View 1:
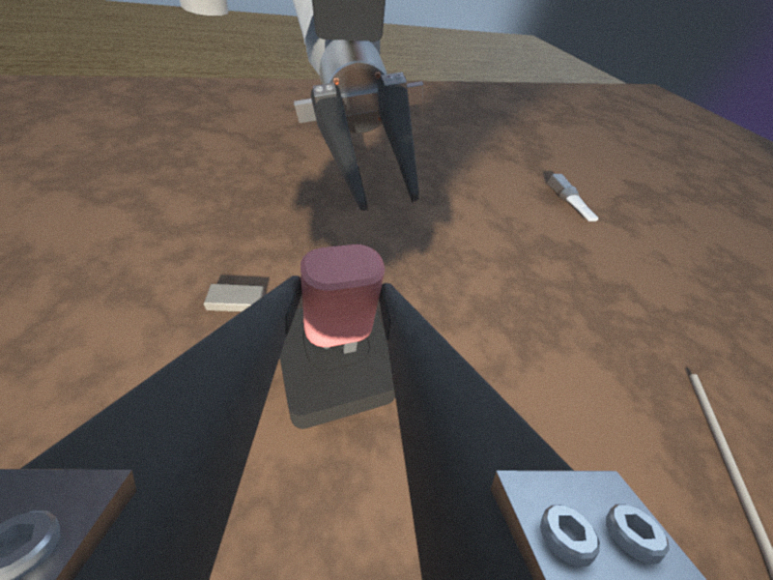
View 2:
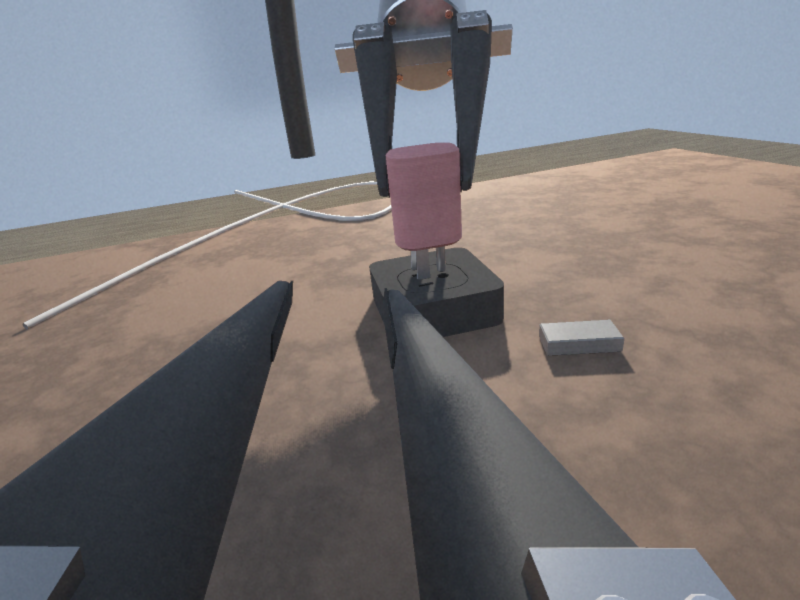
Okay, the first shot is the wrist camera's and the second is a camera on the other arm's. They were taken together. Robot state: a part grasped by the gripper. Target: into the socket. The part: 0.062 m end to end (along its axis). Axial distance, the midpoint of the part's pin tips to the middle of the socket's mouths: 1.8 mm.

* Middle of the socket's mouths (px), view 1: x=336, y=340
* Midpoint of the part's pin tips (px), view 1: x=337, y=343
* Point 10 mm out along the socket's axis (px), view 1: x=337, y=330
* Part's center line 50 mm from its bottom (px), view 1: x=342, y=282
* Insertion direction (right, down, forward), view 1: [-0.15, 0.63, 0.76]
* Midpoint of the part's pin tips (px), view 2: x=430, y=272
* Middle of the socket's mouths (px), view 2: x=432, y=277
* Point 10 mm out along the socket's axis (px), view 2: x=430, y=259
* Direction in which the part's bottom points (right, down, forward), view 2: [0.10, 0.89, 0.45]
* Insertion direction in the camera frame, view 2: [0.09, 0.89, 0.45]
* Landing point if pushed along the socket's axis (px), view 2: x=430, y=275
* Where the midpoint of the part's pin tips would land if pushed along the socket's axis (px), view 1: x=337, y=344

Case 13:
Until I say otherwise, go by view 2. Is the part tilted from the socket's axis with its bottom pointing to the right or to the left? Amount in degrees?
0°

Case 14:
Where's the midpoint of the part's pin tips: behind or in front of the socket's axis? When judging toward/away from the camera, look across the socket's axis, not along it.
Behind

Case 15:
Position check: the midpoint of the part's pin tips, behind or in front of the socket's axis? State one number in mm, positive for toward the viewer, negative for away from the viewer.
-3
